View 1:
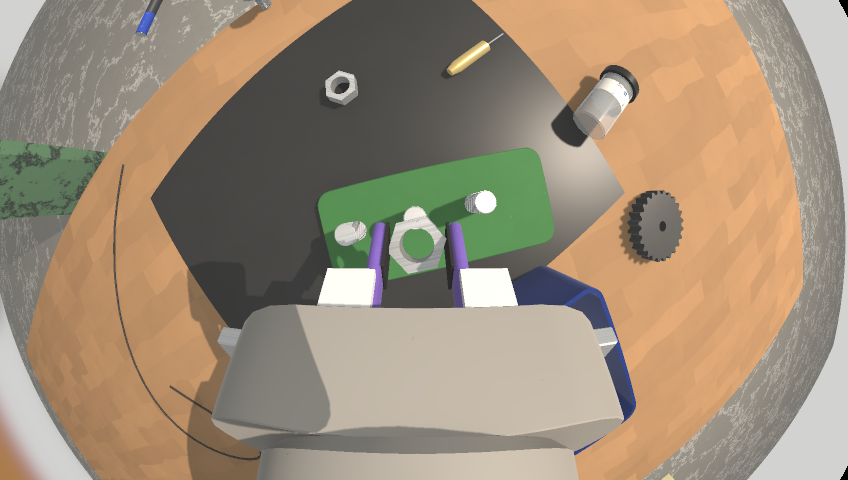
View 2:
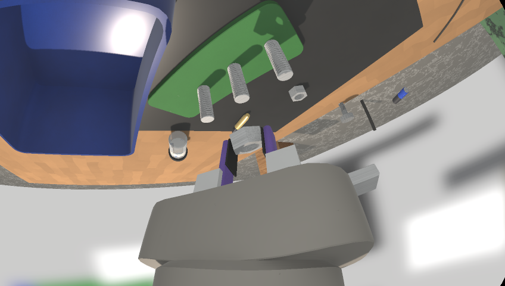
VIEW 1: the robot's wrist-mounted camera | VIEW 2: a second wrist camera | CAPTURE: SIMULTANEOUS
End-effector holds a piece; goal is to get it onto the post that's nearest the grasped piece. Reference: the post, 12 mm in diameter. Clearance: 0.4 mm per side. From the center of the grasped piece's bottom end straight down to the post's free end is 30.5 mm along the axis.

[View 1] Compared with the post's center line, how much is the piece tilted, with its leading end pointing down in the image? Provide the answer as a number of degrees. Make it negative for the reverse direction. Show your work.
Leading end at (418, 242)
10 mm back along its center line: (416, 245)
If it were straight, that would be at (418, 245)
The difference has a component of 0.0 px down in the image
At about 2.71 px/mm, that's 0.0 / 2.71 = 0.0 mm
Its tail end leans asin(0.0 / 10) = 0° that way
So: 0
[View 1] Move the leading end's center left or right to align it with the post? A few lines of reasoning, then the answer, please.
Leading end at (418, 242), post at (415, 218)
Gap along the axis ≈ 30.5 mm
Pushed straight on, it lands at (418, 236)
Its miss has a component of 3.2 px right
Scale that way ≈ 2.01 px/mm
Offset = 3.2 / 2.01 = 1.6 mm
So: Left
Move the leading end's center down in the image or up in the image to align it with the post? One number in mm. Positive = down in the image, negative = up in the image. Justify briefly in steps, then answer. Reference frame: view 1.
Leading end at (418, 242), post at (415, 218)
Gap along the axis ≈ 30.5 mm
Pushed straight on, it lands at (418, 236)
Its miss has a component of 18.0 px down in the image
Scale that way ≈ 2.0 px/mm
Offset = 18.0 / 2.0 = 9.0 mm
So: -9.0
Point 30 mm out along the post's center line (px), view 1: (414, 219)
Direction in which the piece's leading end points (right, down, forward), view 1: [0.07, -0.10, 0.99]
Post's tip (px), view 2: (242, 99)
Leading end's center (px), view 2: (245, 133)
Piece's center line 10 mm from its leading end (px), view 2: (249, 147)
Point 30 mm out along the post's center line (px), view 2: (251, 135)
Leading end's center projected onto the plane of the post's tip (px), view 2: (235, 94)
